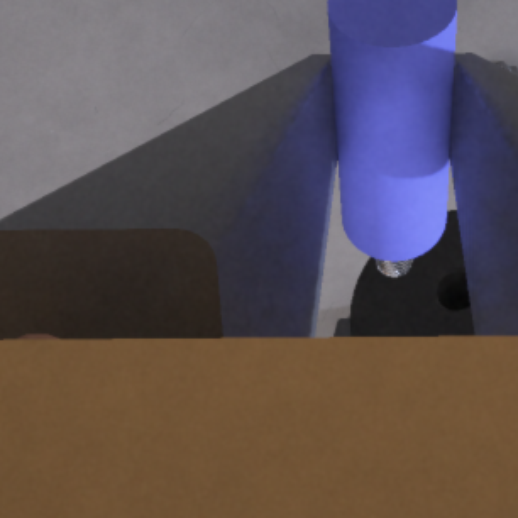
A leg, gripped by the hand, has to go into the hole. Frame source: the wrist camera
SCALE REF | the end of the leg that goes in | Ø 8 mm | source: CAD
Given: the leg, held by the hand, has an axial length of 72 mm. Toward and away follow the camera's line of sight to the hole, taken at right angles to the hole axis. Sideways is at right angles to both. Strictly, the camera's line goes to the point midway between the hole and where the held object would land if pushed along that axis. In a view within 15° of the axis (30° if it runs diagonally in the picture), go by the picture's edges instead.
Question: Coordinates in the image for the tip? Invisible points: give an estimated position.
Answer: (394, 260)
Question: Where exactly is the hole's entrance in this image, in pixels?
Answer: (456, 289)
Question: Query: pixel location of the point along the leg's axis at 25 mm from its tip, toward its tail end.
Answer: (393, 192)
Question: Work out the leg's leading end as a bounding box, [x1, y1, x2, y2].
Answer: [376, 244, 412, 277]
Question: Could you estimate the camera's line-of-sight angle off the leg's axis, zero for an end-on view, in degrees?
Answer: 29.0
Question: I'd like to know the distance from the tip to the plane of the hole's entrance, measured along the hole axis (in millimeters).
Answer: 15
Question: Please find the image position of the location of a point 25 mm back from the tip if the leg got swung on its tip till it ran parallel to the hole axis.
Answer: (362, 196)
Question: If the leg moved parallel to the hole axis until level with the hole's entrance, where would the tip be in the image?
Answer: (410, 293)
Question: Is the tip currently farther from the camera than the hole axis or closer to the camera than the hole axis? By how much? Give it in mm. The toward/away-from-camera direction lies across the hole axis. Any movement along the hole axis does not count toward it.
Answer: 4 mm farther
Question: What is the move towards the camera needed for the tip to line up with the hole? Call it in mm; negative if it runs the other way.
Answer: 4
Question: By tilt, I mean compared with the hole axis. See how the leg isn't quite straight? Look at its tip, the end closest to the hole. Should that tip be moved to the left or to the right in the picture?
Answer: Right
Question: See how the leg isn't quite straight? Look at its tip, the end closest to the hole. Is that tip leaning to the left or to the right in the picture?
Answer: Left
